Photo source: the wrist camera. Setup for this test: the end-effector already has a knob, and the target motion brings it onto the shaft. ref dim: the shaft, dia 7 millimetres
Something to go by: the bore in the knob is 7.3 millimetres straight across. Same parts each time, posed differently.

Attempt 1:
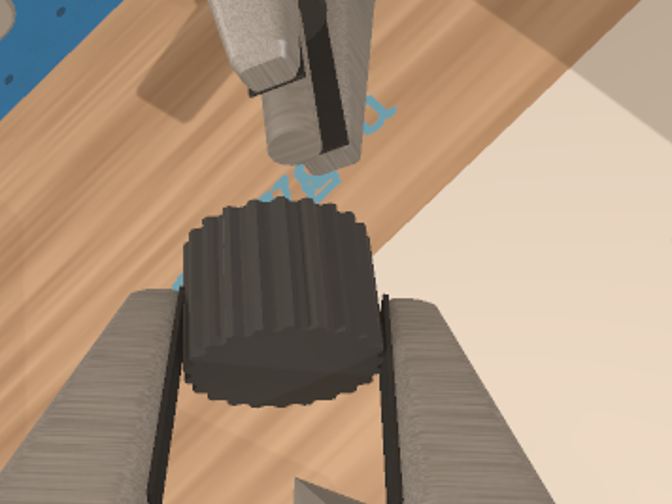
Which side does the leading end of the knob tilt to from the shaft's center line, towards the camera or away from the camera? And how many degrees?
towards, 2 deg
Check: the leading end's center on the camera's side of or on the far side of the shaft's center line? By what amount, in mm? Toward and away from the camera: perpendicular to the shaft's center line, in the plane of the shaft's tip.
far side, 5.2 mm
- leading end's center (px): (276, 248)
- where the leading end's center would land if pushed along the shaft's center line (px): (269, 176)

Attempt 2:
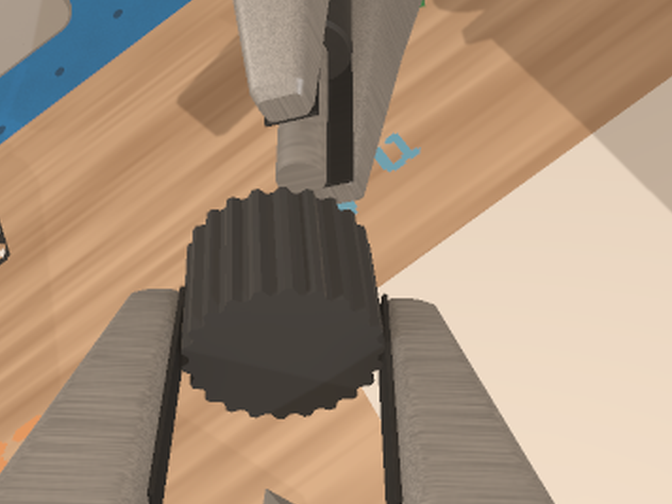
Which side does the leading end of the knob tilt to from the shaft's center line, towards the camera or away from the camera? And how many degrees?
away, 12 deg
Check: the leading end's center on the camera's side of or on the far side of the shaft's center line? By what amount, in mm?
camera's side, 0.8 mm
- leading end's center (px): (278, 255)
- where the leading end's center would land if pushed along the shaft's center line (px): (282, 175)

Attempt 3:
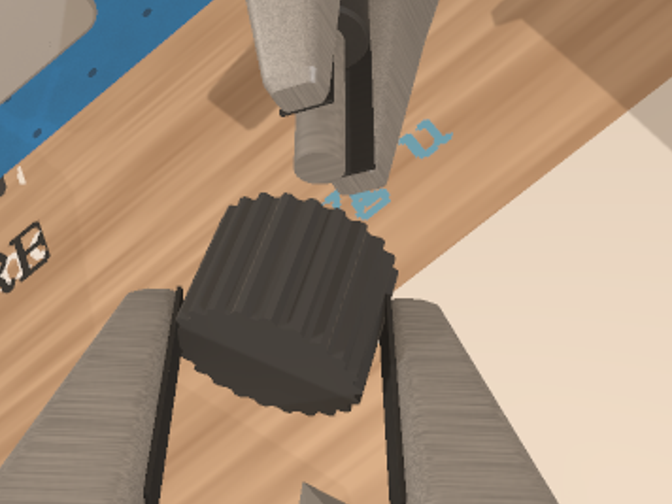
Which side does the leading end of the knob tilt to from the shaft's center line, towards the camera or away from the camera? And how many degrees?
0 deg
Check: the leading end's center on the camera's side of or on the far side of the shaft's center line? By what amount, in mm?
camera's side, 0.4 mm
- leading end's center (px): (308, 252)
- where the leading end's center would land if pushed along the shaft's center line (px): (310, 166)

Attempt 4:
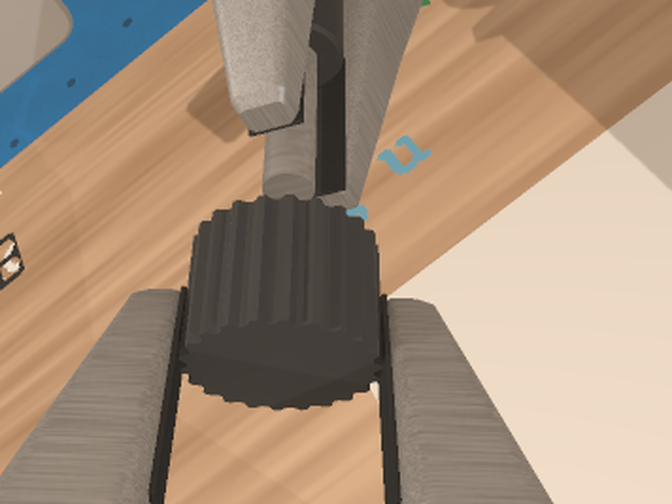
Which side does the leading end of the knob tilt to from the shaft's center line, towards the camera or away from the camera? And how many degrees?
0 deg
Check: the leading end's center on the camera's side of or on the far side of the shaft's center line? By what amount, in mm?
0.0 mm
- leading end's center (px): (285, 249)
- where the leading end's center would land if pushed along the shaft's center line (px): (288, 189)

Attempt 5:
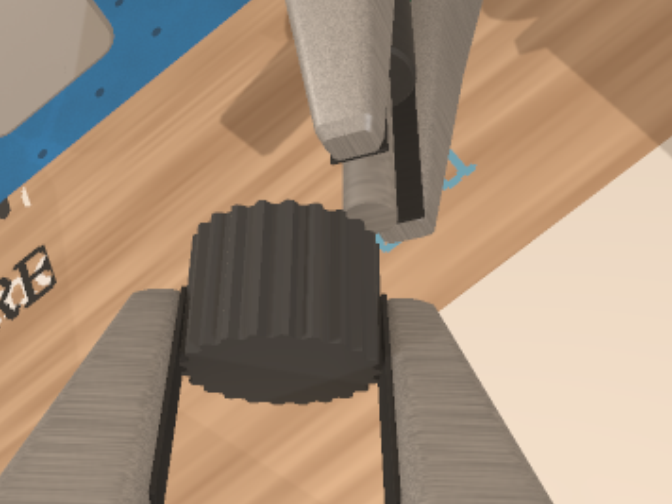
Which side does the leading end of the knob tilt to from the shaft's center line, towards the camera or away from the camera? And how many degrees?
towards, 6 deg
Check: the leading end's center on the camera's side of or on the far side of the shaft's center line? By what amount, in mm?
camera's side, 0.8 mm
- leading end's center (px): (285, 247)
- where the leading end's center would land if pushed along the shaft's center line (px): (287, 214)
